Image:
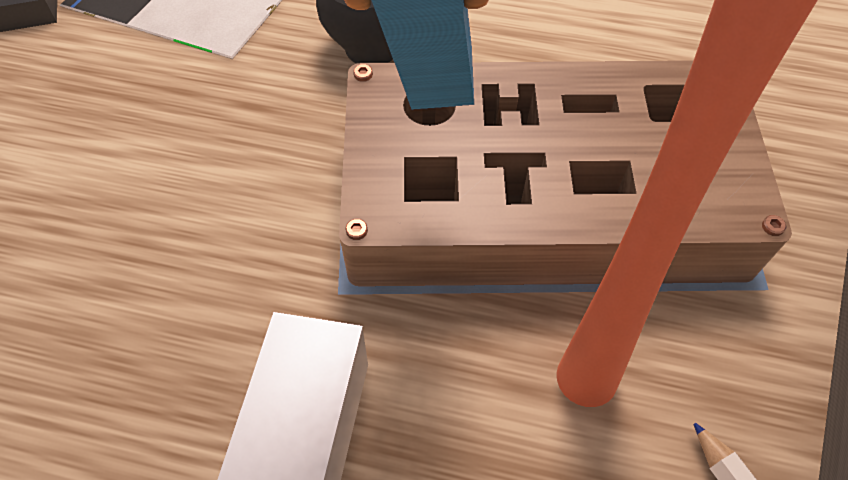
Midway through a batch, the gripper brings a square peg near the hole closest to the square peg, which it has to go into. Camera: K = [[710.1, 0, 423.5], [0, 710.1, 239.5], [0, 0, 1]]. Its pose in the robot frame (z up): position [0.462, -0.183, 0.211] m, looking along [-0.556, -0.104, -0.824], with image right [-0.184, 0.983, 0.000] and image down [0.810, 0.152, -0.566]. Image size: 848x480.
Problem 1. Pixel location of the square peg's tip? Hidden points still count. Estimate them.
(442, 78)

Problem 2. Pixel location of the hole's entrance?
(431, 178)

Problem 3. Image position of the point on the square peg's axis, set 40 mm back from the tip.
(425, 5)

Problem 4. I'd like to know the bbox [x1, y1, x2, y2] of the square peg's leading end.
[413, 50, 471, 107]

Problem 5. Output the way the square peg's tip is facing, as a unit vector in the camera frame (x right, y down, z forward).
[0.11, 0.18, 0.98]

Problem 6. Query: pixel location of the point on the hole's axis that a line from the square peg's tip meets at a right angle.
(432, 83)

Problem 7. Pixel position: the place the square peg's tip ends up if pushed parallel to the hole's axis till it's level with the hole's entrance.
(438, 174)

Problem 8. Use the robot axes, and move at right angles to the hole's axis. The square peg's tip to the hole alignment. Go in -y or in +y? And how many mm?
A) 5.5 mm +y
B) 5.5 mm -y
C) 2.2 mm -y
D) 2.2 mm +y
C

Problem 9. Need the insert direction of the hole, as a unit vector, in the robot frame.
[-0.08, -0.02, -1.00]

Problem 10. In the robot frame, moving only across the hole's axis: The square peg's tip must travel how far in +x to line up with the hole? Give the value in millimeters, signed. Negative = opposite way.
2.3

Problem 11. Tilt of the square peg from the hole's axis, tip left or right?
right

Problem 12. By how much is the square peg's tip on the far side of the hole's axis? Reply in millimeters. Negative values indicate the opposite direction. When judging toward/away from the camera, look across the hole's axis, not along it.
1.9

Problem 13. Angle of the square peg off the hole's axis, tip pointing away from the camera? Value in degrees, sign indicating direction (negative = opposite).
20

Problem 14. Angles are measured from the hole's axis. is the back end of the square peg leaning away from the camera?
no

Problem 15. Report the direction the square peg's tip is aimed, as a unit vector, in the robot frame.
[-0.42, 0.04, -0.91]

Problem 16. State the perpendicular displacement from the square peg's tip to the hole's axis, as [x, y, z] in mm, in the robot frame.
[2.3, -2.2, -0.1]
